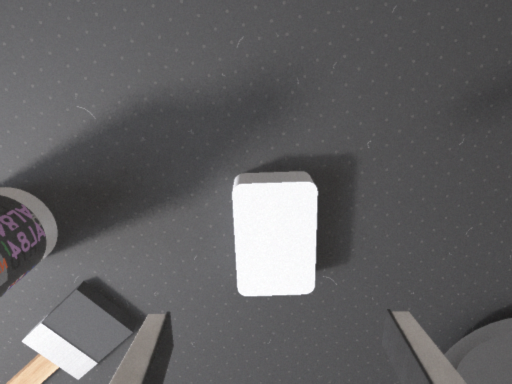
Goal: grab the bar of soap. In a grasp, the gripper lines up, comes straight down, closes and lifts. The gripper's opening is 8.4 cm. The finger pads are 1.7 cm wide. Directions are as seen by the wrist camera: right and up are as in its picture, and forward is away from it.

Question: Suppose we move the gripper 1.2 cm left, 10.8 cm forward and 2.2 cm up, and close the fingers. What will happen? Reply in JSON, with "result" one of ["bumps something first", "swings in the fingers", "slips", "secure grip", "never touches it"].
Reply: {"result": "bumps something first"}

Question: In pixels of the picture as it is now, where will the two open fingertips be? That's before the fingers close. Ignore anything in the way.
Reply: (192, 236) and (310, 235)
